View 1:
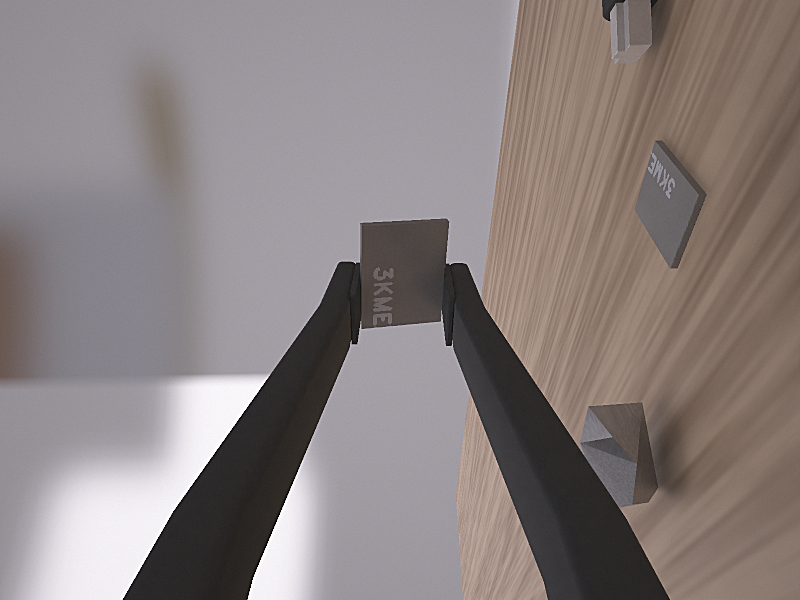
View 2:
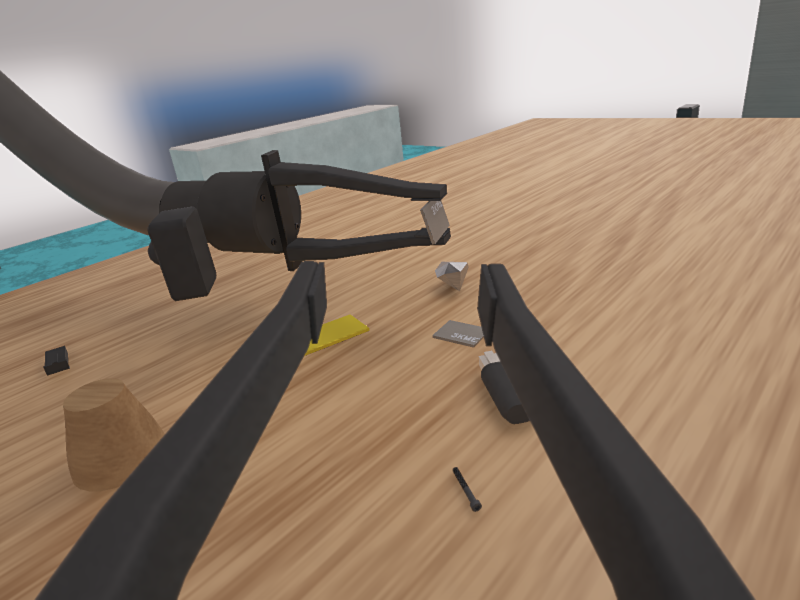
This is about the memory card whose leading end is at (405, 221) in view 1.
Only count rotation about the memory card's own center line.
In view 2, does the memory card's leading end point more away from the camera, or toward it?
toward
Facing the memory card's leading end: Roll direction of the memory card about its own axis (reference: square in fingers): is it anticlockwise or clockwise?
anticlockwise
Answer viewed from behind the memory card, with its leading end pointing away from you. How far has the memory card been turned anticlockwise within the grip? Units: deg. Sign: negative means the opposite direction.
-13.9
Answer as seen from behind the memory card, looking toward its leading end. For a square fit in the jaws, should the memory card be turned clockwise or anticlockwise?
anticlockwise
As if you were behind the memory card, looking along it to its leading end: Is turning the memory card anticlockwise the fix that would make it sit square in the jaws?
yes
